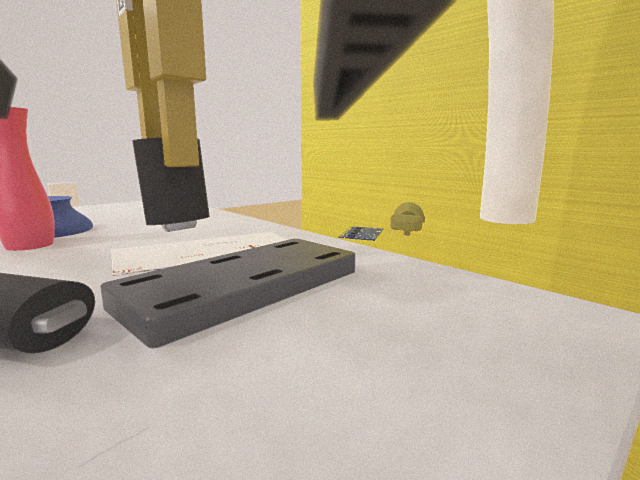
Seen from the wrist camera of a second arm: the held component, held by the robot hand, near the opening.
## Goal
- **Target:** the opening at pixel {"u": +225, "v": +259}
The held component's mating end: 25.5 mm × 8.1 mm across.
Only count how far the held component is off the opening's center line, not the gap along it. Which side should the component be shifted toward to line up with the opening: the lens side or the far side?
the lens side
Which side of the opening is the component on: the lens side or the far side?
the far side
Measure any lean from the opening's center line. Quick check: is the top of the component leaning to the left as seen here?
Yes.
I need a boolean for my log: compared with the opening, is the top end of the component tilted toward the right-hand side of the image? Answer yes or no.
no
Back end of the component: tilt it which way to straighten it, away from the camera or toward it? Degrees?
Toward the camera, 5°
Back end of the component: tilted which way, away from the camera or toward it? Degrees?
Away from the camera, 5°
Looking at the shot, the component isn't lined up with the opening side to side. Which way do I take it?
Right
